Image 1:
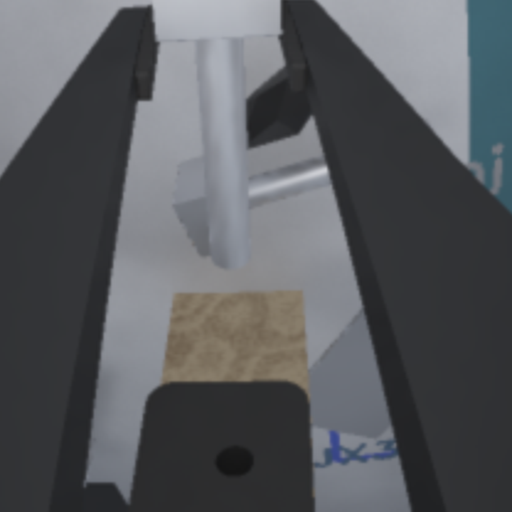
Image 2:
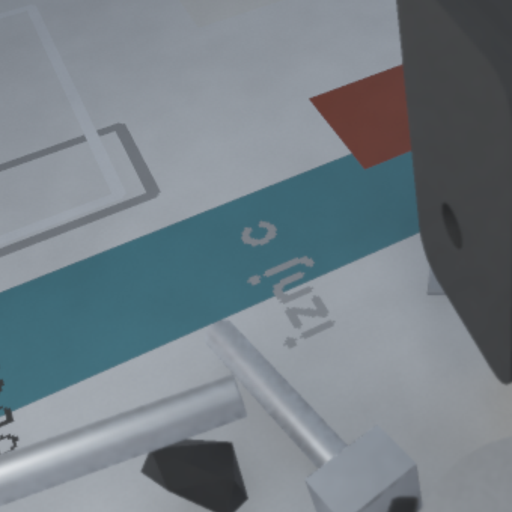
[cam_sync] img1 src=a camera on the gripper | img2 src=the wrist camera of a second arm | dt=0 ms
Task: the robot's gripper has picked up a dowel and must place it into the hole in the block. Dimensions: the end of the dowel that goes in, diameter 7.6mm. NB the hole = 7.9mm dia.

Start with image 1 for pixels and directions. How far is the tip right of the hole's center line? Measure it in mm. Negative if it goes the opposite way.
3.6

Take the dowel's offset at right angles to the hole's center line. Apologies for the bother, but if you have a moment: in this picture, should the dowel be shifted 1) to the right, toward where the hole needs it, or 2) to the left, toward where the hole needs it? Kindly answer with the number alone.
2

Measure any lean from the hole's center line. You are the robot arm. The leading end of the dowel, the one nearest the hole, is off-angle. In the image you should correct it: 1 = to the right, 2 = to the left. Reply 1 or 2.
1

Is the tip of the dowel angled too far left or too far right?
Too far left

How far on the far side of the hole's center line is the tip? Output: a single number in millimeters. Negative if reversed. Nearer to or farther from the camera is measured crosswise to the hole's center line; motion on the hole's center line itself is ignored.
22.5

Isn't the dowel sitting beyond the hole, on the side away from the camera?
Yes
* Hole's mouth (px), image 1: (234, 461)
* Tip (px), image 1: (230, 255)
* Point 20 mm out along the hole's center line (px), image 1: (228, 410)
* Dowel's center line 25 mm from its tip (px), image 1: (225, 149)
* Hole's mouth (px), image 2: (451, 226)
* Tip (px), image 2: (239, 395)
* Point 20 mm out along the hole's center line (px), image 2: (332, 268)
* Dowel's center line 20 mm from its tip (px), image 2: (119, 438)
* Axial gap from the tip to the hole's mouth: 39.8 mm
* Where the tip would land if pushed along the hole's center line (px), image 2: (455, 312)
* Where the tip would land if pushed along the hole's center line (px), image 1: (242, 378)
